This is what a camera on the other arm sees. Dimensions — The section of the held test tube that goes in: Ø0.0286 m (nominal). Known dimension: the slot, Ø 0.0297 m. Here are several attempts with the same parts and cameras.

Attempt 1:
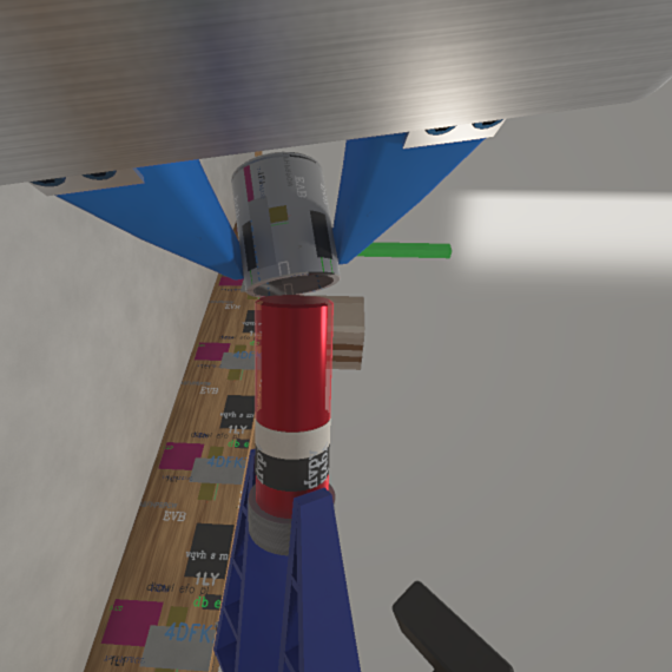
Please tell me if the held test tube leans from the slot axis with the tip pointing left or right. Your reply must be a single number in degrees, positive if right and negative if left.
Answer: +9

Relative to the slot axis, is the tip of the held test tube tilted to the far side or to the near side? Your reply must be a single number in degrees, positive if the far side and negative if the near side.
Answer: -19
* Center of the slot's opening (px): (293, 286)
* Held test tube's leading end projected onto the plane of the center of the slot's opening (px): (292, 286)

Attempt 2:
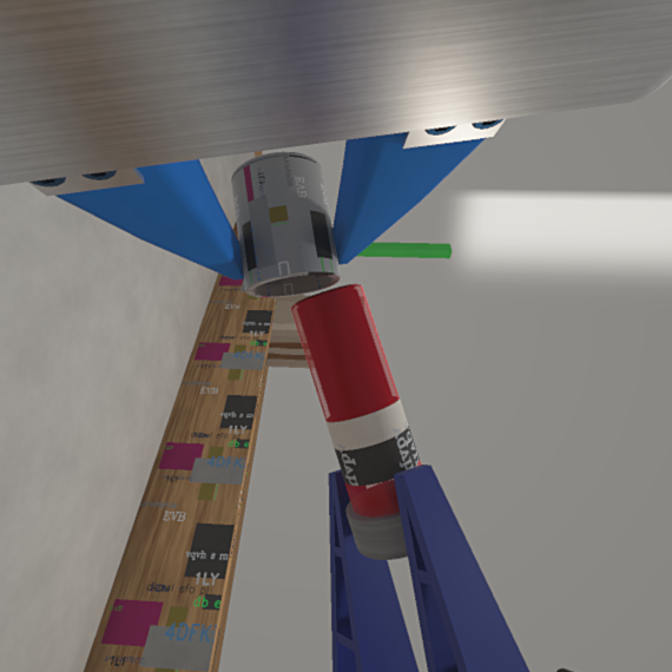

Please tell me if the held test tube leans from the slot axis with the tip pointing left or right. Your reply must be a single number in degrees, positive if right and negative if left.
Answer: -9

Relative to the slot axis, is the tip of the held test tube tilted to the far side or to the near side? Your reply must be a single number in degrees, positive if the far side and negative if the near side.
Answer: -4
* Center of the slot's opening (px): (293, 286)
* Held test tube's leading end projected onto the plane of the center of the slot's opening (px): (324, 286)
